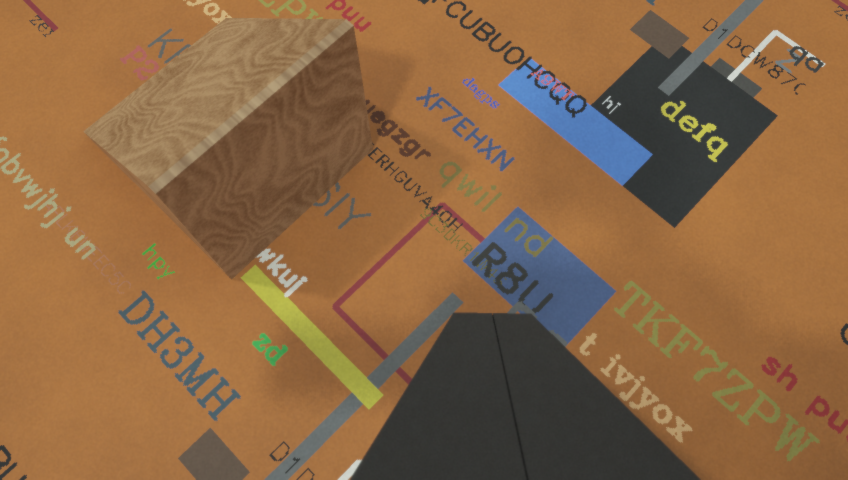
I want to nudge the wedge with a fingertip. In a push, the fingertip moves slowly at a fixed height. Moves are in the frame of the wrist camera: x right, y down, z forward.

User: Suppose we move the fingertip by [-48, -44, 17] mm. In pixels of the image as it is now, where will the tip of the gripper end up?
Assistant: [230, 81]

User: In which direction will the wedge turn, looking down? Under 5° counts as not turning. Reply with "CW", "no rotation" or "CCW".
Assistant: no rotation

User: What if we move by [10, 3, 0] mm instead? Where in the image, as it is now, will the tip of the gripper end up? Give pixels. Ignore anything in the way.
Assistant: [550, 342]

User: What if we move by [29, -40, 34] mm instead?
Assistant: [609, 120]

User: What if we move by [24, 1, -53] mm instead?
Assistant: [809, 401]

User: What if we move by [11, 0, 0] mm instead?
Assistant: [558, 324]

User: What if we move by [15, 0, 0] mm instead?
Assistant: [581, 324]

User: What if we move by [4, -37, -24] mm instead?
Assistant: [536, 71]
